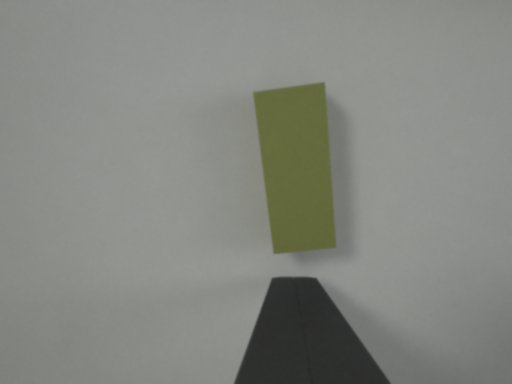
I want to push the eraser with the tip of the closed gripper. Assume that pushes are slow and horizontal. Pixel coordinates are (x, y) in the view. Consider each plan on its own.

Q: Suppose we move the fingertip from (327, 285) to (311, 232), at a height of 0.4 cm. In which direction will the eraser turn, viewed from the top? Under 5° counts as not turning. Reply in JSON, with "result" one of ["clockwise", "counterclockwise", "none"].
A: {"result": "none"}

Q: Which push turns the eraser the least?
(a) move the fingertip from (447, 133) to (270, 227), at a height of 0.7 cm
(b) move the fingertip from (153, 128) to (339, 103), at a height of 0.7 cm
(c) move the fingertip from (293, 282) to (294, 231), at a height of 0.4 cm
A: (c)

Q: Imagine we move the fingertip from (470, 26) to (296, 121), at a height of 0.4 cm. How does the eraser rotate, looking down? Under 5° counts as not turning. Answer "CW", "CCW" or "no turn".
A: CCW

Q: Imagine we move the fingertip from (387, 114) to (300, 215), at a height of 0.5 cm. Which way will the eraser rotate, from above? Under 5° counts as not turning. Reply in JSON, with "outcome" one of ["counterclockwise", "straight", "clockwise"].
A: {"outcome": "clockwise"}

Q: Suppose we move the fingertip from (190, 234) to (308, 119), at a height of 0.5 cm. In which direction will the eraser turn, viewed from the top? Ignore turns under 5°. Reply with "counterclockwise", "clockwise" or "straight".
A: clockwise

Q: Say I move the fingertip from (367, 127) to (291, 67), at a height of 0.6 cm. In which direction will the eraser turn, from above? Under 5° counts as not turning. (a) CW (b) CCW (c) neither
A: b

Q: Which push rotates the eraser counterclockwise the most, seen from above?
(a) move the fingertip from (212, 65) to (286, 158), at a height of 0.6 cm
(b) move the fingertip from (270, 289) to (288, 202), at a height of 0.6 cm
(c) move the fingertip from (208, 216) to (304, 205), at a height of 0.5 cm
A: (c)
